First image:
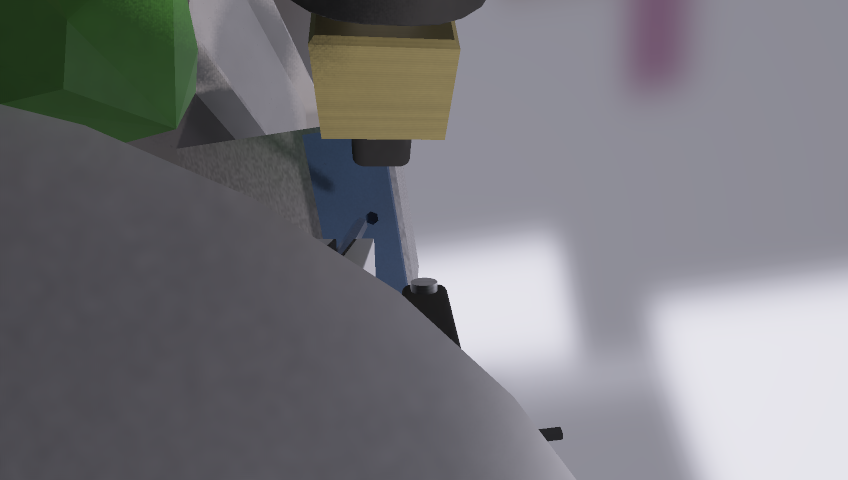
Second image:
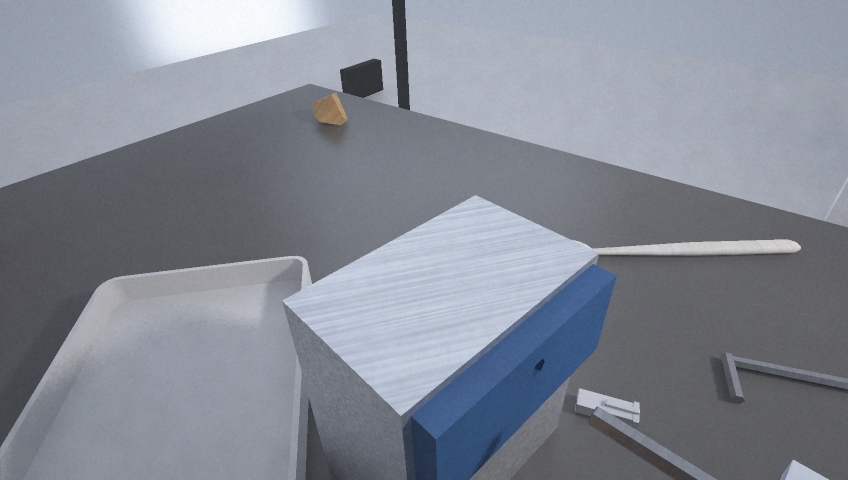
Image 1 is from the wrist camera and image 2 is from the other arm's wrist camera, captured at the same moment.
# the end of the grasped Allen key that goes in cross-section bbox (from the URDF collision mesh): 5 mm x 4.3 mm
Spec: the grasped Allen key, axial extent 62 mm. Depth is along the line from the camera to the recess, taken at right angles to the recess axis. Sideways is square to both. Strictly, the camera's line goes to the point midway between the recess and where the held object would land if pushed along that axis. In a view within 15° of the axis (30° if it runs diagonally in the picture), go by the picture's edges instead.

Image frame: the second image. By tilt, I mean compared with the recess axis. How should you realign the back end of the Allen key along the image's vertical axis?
Tilt it down

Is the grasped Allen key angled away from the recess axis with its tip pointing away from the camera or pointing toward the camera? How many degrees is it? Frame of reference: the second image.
toward, 1.9°
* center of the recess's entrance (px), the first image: (371, 218)
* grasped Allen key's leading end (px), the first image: (360, 223)
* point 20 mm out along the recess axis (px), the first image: (364, 227)
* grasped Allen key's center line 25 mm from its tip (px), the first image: (349, 243)
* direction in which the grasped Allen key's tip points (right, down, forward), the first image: [0.00, -0.28, 0.96]
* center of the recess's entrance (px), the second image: (538, 367)
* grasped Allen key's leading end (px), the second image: (592, 415)
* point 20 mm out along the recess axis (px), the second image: (613, 419)
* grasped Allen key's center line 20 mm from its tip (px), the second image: (684, 473)
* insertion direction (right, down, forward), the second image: [-0.68, -0.41, 0.60]
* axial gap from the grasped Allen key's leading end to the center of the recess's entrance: 15.8 mm
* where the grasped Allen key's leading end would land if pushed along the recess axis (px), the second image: (535, 374)
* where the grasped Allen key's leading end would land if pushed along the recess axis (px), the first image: (367, 216)

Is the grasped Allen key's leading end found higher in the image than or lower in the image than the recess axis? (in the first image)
higher

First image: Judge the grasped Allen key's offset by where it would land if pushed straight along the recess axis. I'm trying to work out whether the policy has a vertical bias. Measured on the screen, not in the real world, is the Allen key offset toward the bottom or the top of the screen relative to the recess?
Top

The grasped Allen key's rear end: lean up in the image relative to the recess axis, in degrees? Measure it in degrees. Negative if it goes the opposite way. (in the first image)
-3.6

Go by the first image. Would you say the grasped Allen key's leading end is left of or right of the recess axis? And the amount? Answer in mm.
left, 1.8 mm

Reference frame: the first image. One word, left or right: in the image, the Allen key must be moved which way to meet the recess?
right

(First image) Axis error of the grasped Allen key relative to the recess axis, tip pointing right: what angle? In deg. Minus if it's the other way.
-0.8
